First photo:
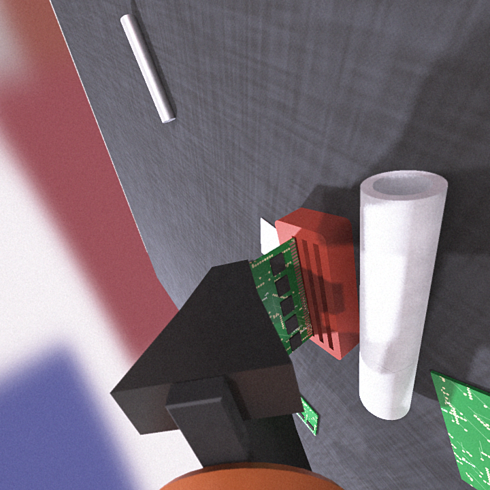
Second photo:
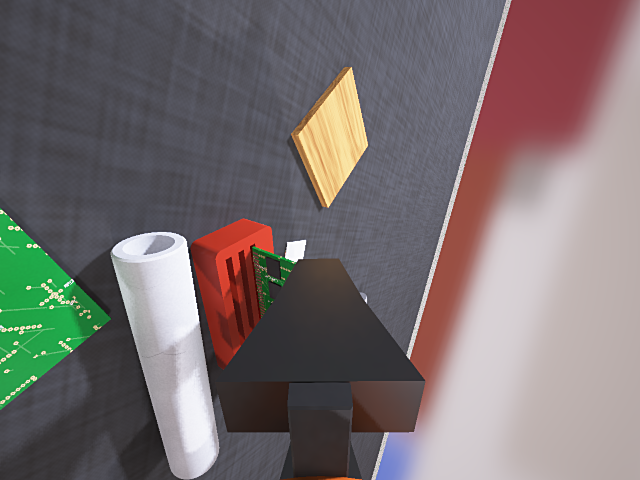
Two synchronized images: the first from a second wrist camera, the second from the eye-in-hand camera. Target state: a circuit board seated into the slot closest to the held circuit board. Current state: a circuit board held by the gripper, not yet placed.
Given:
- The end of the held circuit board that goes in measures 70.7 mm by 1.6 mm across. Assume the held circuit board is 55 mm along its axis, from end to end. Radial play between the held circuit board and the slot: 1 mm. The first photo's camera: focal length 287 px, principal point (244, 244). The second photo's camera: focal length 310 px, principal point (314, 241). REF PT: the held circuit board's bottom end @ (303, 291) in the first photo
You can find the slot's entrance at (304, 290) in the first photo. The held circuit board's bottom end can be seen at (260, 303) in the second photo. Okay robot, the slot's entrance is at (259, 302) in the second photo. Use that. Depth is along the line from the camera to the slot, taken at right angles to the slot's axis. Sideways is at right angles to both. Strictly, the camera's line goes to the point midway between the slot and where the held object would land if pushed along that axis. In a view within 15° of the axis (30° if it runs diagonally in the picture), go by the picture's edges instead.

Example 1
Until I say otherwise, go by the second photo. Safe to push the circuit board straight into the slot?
Yes. It's lined up and straight, so guide it straight in.
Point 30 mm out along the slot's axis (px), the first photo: (263, 319)
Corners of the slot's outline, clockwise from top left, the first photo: (291, 235), (296, 237), (314, 337), (310, 334)
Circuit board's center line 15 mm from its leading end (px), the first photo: (284, 304)
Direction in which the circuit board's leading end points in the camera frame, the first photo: [0.80, -0.45, 0.41]
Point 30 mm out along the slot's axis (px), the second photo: (303, 324)
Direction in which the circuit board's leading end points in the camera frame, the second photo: [-0.81, -0.26, 0.52]
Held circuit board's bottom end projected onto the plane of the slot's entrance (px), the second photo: (259, 303)
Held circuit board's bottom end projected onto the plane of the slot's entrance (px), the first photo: (304, 290)
